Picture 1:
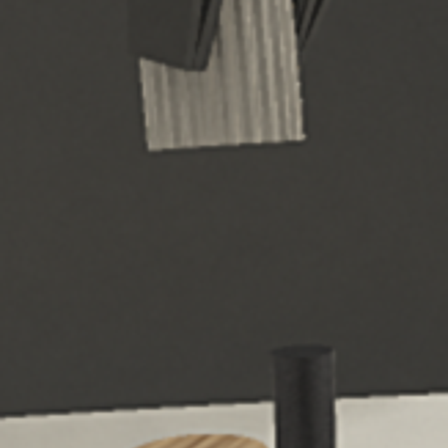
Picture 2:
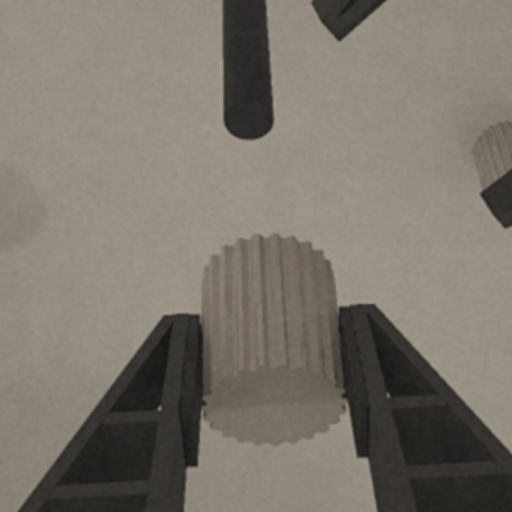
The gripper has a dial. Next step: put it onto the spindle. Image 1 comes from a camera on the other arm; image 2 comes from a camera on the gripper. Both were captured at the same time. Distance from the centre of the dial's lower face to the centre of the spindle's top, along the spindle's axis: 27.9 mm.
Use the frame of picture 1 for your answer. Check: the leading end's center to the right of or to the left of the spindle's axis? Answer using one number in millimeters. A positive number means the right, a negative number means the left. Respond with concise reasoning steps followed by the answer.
Leading end at (225, 144), spindle at (301, 350)
Gap along the axis ≈ 27.9 mm
Pushed straight on, it lands at (241, 350)
Its miss has a component of 60.6 px to the left
Scale that way ≈ 7.43 px/mm
Offset = 60.6 / 7.43 = 8.2 mm
So: -8.2
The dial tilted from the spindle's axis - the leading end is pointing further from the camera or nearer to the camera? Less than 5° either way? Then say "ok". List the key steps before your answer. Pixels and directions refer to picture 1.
If it were straight, the dial would be seen about 90° from end-on
It's seen about 90° from end-on
Its tail end leans 90 - 90 = 0°
So: ok
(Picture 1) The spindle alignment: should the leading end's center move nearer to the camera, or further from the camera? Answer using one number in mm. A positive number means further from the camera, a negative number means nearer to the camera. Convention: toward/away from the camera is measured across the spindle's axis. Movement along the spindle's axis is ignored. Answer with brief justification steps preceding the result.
Picture 1: leading end at (225, 144), spindle at (301, 350)
Picture 2: leading end at (268, 279), spindle at (249, 120)
Let g be the gap along the axis, d the offset away from picture 1's camera, and s the offset to the right in picture 1
s ≈ -8.2 mm
In picture 1 it looks 27.8 mm out along the axis: 0.98 g + 0.2 d + 0.01 s = 27.8
In picture 2 it looks 2.0 mm across the axis (right is positive): -0.87 d - 0.48 s = 2.0
Solving: g = 28.0 mm, d = 2.2 mm
So: -2.2
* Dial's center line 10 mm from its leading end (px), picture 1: (219, 69)
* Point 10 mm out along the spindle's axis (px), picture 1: (297, 276)
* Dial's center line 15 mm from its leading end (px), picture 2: (272, 358)
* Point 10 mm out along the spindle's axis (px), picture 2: (250, 160)
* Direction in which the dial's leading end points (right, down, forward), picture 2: [-0.05, -0.77, 0.63]
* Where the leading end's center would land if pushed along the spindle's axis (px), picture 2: (261, 157)
